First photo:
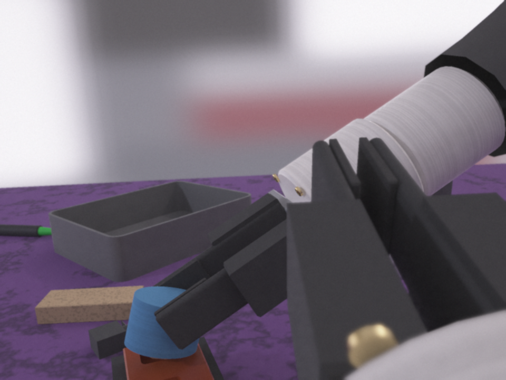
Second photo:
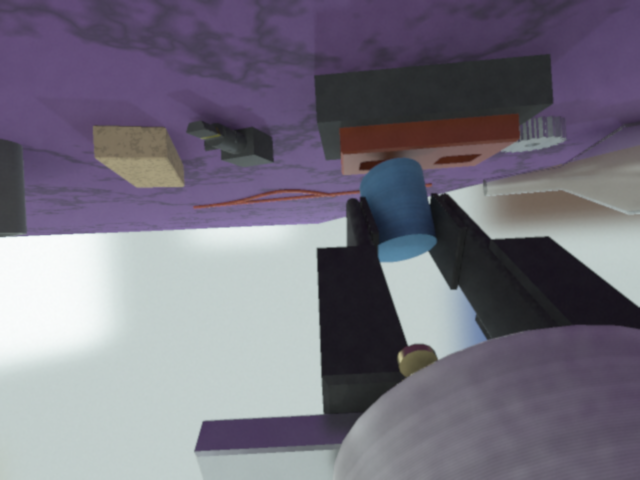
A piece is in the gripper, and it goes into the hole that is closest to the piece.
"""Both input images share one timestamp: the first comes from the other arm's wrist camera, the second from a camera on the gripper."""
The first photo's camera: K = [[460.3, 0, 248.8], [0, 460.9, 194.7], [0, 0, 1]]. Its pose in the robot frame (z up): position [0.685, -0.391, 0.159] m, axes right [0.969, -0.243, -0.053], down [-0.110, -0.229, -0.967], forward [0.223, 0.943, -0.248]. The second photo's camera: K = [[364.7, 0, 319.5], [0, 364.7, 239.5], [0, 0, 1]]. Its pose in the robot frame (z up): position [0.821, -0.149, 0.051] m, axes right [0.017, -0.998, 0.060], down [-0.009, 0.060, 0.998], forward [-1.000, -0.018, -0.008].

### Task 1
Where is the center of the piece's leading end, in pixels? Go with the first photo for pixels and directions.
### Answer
[158, 355]
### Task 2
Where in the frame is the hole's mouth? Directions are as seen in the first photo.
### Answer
[157, 353]
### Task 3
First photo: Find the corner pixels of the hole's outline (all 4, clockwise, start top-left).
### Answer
[138, 351], [173, 343], [177, 356], [141, 365]
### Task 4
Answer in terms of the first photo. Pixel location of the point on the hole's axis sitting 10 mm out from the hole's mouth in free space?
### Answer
[155, 336]
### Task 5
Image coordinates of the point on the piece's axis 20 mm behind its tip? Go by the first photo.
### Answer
[166, 320]
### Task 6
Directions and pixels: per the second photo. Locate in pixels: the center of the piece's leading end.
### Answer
[387, 168]
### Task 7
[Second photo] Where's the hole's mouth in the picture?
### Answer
[376, 165]
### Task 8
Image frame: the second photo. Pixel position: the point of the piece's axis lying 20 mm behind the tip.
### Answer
[395, 217]
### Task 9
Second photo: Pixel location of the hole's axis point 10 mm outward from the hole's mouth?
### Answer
[378, 191]
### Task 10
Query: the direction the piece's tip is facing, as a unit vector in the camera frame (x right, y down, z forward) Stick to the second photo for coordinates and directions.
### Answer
[-0.10, -0.95, 0.29]
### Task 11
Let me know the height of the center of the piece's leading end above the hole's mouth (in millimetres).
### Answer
1.4
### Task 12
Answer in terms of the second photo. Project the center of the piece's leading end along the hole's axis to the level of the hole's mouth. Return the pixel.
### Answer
[387, 164]
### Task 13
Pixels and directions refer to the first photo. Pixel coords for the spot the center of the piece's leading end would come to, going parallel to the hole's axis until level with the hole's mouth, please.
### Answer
[159, 358]
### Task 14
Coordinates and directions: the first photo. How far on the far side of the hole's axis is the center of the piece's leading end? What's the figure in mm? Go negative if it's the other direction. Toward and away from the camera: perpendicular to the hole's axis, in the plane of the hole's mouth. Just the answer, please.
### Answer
-4.0
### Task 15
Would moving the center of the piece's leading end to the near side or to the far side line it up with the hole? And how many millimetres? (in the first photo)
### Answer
4.0 mm to the far side
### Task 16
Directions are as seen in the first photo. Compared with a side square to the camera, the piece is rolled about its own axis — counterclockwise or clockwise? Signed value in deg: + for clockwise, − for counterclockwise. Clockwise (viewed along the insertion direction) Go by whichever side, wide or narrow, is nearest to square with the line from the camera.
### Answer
-11
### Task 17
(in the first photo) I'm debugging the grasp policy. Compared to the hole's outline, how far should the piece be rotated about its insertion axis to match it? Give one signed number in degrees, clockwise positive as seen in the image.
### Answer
-4°
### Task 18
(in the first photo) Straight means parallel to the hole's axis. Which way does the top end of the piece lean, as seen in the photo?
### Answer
Right
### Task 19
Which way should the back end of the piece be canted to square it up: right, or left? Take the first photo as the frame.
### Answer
It should be canted left.
